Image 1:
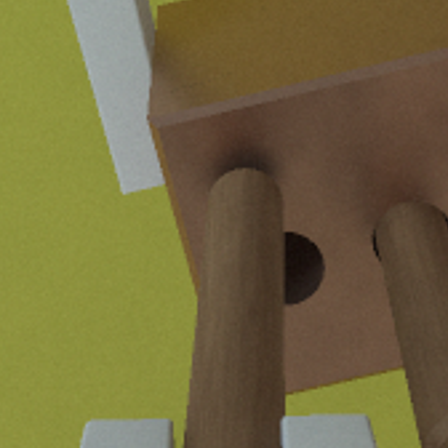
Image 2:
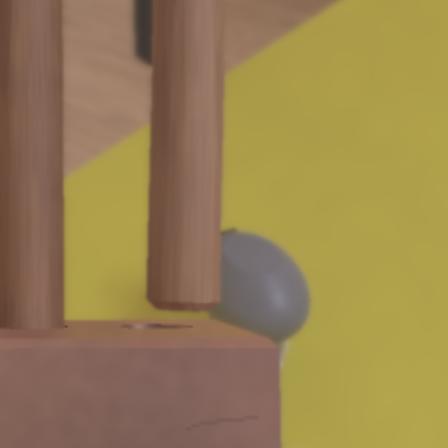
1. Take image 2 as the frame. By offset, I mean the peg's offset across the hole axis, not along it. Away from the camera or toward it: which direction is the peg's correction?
Away from the camera.
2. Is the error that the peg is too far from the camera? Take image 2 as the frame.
No
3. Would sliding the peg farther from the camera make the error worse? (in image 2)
No
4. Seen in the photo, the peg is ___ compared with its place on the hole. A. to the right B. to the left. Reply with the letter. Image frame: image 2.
A
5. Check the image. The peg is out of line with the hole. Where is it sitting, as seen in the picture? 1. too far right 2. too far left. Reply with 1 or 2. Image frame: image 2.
1
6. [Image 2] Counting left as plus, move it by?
2.8 mm
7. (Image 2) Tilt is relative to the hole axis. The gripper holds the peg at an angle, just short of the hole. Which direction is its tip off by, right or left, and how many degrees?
Left, 2 degrees
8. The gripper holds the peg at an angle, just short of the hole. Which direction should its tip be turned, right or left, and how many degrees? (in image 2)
Right, 2 degrees
